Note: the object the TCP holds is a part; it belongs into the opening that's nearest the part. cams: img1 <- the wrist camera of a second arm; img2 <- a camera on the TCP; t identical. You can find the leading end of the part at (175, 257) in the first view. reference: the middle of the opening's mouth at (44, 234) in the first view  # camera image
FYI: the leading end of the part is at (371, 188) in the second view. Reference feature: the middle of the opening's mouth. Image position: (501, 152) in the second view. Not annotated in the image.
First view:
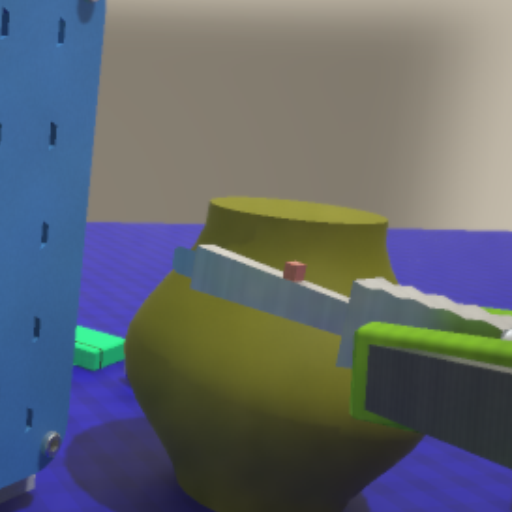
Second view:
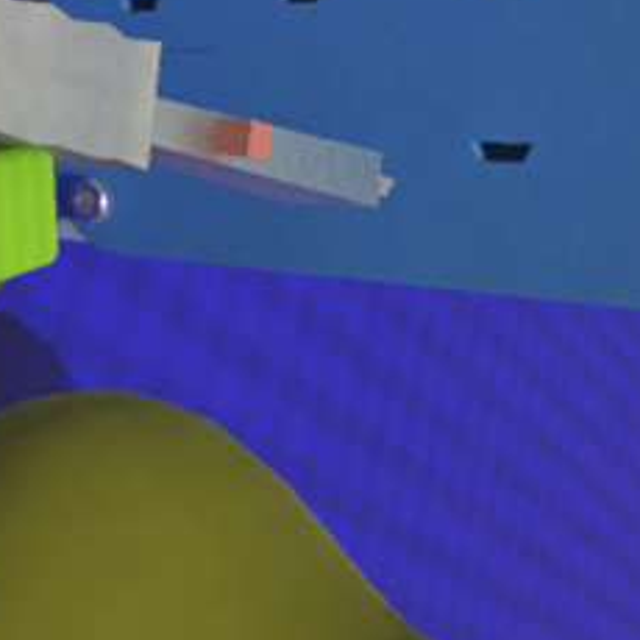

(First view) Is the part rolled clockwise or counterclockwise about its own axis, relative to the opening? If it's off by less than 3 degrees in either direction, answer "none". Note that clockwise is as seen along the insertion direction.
none
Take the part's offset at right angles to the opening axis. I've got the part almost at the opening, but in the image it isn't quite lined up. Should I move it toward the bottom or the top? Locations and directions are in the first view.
bottom
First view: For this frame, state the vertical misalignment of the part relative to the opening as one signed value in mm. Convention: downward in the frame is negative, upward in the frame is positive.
+1 mm
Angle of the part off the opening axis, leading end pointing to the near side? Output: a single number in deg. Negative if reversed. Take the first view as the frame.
-12
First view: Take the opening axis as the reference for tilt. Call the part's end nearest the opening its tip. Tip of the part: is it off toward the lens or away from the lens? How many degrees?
Away from the lens, 12°
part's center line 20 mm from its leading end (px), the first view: (278, 293)
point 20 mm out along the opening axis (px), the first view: (137, 255)
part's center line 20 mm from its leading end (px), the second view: (203, 143)
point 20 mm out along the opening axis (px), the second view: (399, 174)
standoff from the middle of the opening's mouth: 27 mm
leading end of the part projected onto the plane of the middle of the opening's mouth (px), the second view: (514, 156)
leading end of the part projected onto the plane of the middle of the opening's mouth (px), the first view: (46, 228)
